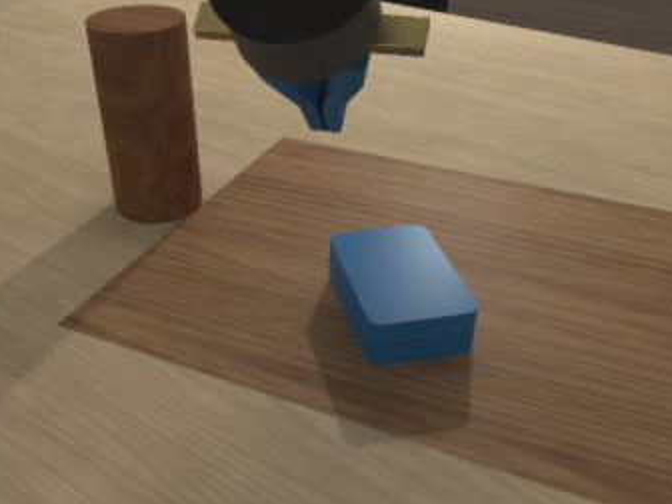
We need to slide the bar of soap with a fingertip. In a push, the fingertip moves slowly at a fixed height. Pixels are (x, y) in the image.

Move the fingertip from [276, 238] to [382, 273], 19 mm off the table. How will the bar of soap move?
It slides, and turns clockwise by about 20° (seen from above).
